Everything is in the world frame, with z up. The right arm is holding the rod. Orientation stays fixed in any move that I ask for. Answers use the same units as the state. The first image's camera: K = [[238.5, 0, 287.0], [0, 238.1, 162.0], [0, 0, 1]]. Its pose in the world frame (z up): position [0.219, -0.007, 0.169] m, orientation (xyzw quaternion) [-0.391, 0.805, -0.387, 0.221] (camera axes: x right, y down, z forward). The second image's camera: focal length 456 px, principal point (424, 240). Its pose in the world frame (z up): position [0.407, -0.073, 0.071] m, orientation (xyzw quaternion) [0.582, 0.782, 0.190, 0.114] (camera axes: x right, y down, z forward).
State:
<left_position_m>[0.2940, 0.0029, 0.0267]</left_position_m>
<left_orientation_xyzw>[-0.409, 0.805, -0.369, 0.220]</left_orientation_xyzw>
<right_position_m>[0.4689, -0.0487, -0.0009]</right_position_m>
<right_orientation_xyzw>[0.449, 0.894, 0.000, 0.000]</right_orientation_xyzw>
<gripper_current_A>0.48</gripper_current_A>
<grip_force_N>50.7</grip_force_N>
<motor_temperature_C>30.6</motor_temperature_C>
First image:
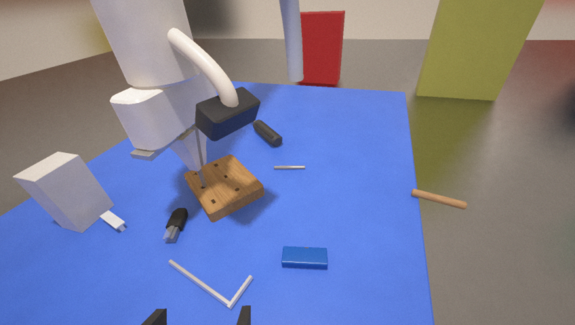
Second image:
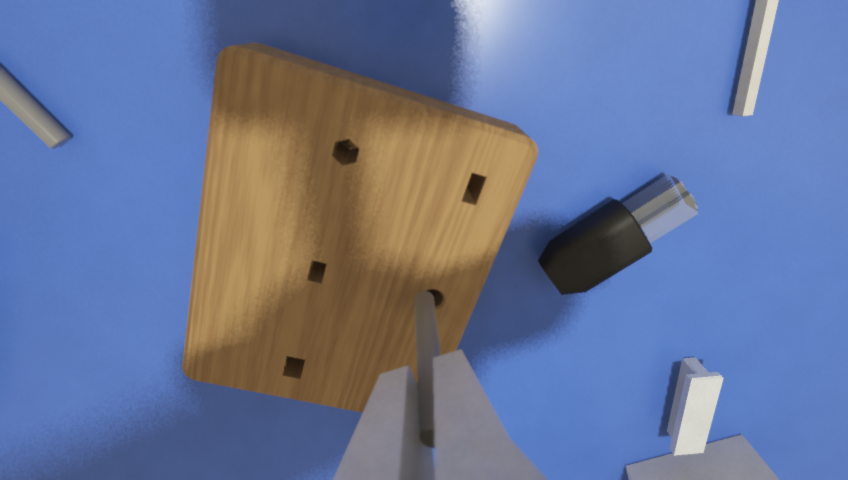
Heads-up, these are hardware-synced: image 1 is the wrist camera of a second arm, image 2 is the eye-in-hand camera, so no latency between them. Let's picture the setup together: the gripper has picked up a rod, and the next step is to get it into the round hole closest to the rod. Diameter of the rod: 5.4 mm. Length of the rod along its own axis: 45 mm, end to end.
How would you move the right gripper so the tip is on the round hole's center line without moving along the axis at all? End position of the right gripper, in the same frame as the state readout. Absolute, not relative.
[0.4686, -0.0464, -0.0009]
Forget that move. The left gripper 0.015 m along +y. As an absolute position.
[0.2940, 0.0179, 0.0267]
